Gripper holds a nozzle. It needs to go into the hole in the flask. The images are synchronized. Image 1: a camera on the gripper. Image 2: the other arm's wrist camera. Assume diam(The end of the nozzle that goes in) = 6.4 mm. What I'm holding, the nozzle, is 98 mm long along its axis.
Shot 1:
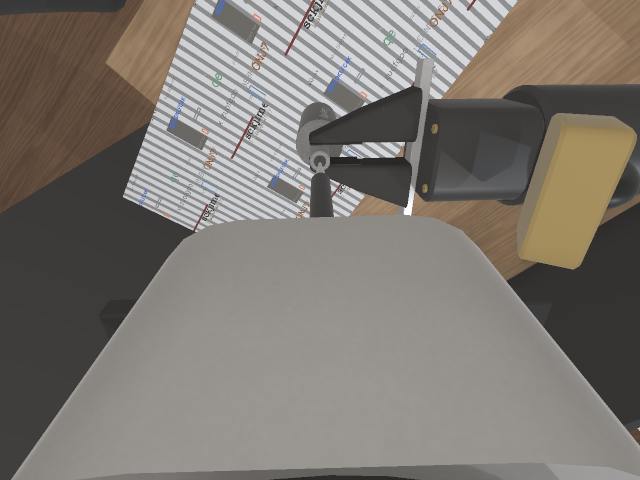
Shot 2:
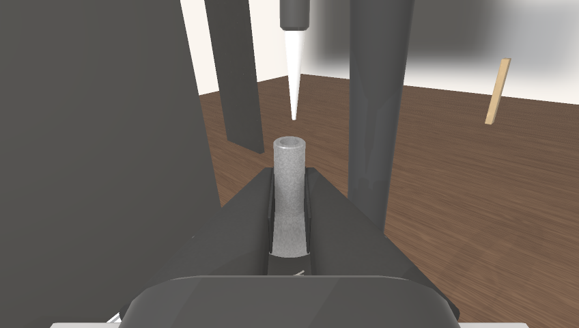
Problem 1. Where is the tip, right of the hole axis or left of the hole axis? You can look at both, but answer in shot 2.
Right

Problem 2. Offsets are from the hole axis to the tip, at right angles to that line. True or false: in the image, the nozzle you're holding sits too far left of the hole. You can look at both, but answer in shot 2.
False
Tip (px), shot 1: (320, 163)
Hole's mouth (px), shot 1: (319, 161)
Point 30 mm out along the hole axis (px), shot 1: (320, 179)
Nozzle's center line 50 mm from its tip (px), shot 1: (321, 200)
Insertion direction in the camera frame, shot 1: [-0.01, -0.49, 0.87]
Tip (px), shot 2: (293, 119)
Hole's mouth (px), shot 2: (289, 141)
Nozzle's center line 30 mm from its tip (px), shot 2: (294, 21)
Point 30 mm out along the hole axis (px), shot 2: (289, 51)
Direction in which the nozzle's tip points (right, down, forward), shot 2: [0.00, 0.90, 0.44]
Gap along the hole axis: 8.2 mm
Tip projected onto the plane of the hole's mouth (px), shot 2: (293, 141)
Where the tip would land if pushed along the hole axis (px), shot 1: (319, 158)

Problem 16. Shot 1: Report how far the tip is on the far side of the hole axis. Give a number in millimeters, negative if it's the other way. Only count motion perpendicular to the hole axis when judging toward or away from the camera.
-1.5
